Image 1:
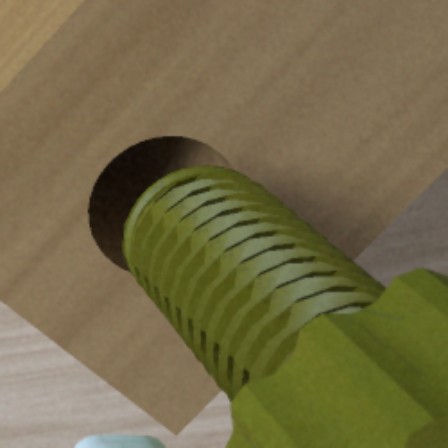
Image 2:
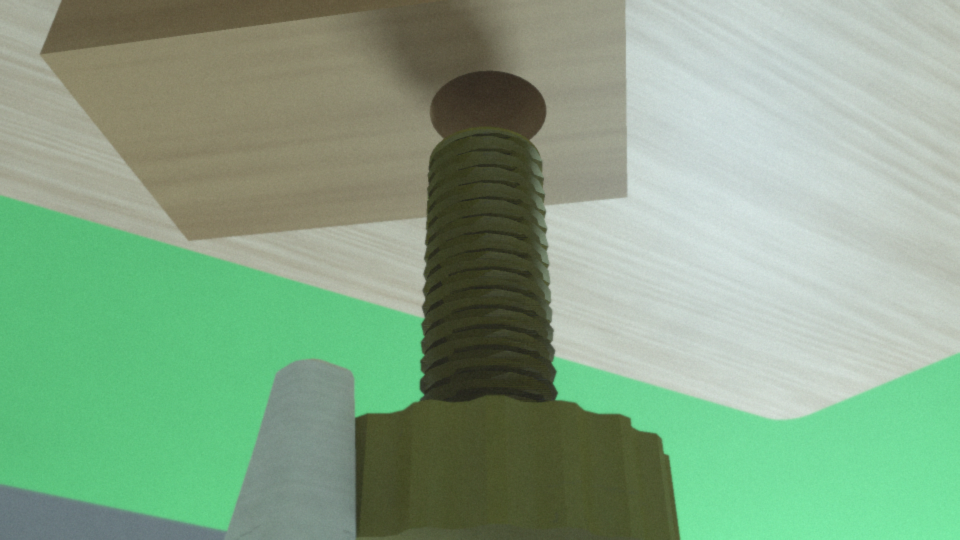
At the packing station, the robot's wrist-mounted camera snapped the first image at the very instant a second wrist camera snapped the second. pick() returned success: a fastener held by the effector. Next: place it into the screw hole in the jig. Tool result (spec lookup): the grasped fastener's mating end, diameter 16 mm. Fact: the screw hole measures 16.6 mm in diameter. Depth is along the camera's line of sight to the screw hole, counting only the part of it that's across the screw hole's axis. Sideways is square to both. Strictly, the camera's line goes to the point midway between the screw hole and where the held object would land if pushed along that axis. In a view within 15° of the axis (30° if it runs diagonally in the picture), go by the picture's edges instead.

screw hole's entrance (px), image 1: (164, 207)
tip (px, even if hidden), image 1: (197, 234)
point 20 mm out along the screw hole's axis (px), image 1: (252, 298)
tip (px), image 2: (485, 162)
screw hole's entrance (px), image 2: (488, 114)
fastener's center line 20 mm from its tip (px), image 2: (486, 287)
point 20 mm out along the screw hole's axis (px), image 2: (489, 228)
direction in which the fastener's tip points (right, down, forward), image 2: [-0.01, -0.84, 0.54]
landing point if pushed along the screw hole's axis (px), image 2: (484, 117)
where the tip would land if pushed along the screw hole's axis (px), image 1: (164, 200)

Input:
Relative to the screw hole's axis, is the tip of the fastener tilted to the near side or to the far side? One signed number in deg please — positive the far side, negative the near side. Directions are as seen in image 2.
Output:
0
